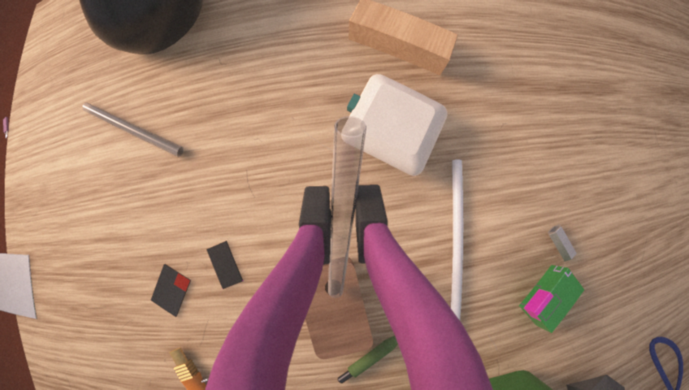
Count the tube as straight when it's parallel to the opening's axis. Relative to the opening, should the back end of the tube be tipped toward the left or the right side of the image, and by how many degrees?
Toward the left side, 3.0 degrees
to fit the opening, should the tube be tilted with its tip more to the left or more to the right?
right
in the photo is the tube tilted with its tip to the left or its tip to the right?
left
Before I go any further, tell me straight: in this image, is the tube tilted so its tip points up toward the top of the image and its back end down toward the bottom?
No
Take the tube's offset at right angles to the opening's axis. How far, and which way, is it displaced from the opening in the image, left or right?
1.4 mm right
